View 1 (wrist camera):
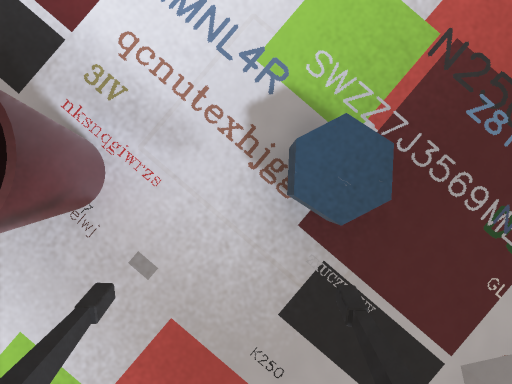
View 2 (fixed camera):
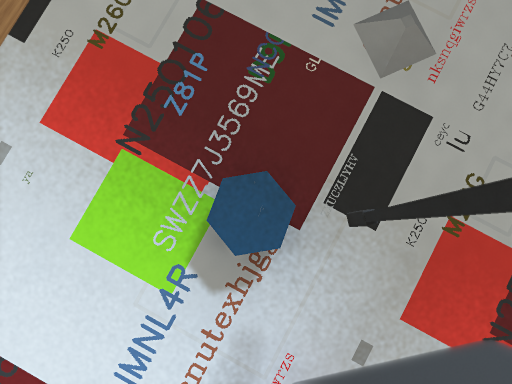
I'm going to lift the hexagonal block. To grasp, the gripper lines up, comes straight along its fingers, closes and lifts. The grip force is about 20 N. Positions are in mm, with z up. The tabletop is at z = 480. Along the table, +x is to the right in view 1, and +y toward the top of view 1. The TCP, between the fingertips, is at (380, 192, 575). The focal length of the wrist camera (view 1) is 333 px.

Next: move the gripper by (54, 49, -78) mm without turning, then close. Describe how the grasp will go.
It's held firmly, and lifts cleanly.

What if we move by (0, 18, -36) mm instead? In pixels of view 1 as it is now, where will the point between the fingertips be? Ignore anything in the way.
(231, 233)

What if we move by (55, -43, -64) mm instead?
(331, 333)
